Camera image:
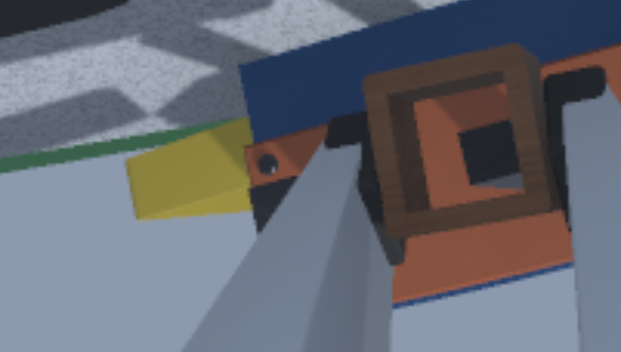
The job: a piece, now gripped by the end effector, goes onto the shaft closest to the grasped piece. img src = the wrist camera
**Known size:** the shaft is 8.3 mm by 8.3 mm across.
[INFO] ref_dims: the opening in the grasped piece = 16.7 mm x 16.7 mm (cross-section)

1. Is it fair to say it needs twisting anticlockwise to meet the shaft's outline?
Yes
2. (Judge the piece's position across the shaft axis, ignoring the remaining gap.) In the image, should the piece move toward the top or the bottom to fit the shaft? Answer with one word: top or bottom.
bottom
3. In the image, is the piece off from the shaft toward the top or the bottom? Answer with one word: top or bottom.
top
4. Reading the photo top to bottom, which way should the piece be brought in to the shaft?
Toward the bottom
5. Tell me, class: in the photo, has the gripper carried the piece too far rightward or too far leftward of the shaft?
It has carried it too far leftward.
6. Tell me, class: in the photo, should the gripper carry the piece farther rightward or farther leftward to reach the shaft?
It should carry it farther rightward.
